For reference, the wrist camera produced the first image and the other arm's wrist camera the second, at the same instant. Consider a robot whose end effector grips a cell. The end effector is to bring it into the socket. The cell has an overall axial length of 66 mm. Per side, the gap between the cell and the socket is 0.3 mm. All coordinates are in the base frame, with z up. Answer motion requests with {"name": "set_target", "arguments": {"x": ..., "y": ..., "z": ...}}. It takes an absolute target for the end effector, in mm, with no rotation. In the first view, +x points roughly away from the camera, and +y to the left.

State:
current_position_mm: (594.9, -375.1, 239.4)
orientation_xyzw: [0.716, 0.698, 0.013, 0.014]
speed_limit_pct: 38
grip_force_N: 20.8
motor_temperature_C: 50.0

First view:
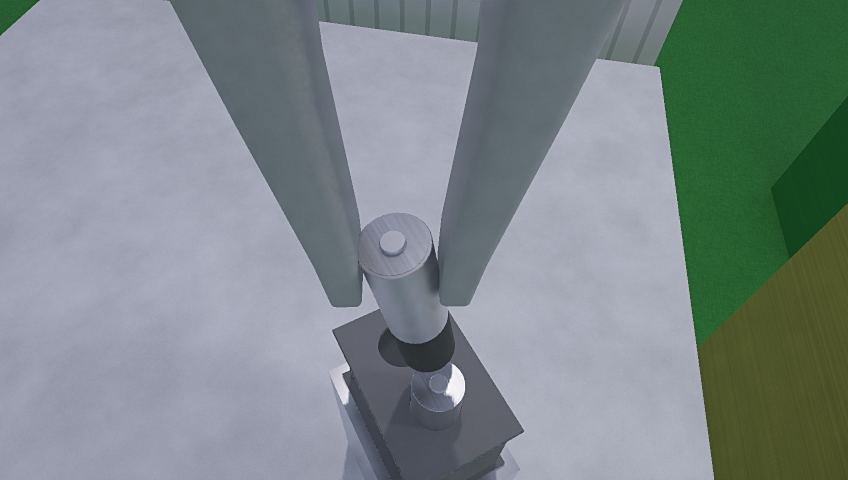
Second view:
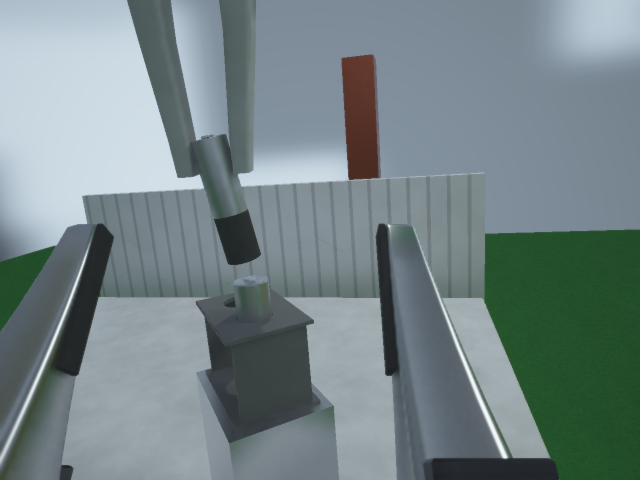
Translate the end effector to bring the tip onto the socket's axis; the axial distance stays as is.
{"name": "set_target", "arguments": {"x": 609.4, "y": -367.1, "z": 239.4}}
